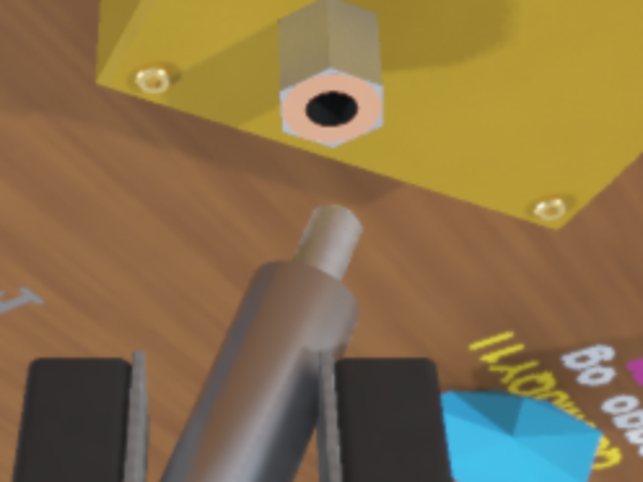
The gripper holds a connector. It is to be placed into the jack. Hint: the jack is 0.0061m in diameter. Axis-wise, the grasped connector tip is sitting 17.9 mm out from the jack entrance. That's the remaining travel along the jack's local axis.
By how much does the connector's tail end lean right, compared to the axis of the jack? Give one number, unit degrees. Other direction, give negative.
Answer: -21
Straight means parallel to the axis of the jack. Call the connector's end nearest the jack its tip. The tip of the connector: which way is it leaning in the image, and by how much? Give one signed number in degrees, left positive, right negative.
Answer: -21°
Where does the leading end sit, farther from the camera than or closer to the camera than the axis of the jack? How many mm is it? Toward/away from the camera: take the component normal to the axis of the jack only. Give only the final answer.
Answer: 3 mm closer
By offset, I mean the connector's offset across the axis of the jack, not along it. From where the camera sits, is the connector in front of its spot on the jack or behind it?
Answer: in front
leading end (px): (339, 217)
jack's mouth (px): (331, 109)
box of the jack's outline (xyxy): [305, 90, 358, 127]
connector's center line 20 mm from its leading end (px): (274, 369)
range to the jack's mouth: 16.7 cm
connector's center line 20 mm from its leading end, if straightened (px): (346, 379)
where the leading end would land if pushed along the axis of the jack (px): (333, 88)
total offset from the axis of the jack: 3 mm
